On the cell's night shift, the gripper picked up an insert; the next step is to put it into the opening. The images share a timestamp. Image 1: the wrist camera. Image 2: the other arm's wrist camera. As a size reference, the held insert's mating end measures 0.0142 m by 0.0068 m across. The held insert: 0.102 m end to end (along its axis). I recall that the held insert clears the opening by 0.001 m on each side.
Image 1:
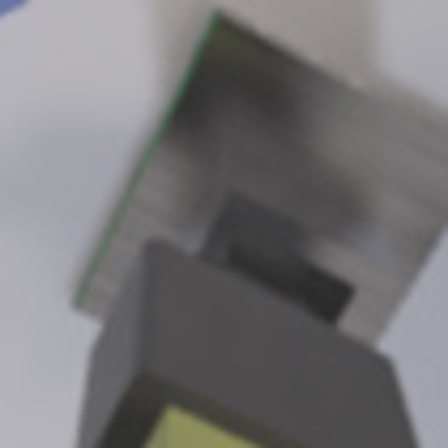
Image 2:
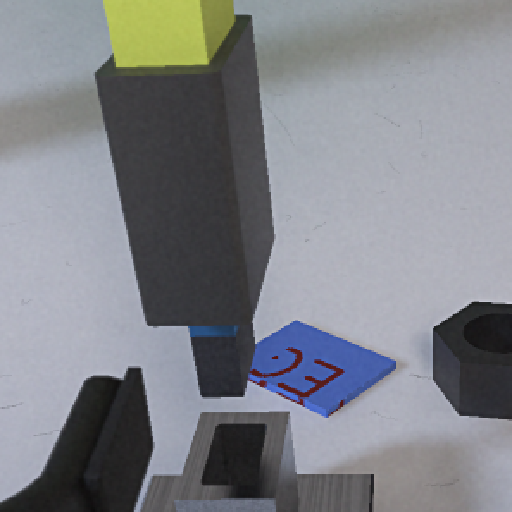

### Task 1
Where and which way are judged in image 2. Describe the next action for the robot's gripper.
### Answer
Shift the insert 1.0 mm left and 6.4 mm towards the camera. Then push it straight in.
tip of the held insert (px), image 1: (238, 301)
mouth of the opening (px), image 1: (284, 289)
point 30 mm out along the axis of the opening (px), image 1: (299, 388)
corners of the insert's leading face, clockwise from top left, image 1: (198, 249), (303, 303), (275, 351), (172, 300)
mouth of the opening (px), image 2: (235, 453)
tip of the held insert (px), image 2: (229, 373)
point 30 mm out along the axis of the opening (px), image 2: (210, 289)
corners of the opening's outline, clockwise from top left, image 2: (216, 423), (268, 423), (255, 485), (199, 485)
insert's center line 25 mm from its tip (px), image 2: (208, 230)
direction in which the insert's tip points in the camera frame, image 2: [0.04, 0.81, 0.59]
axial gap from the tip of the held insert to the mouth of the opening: 11.3 mm
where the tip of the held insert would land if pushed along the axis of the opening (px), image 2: (238, 429)
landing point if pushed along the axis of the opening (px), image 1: (235, 268)
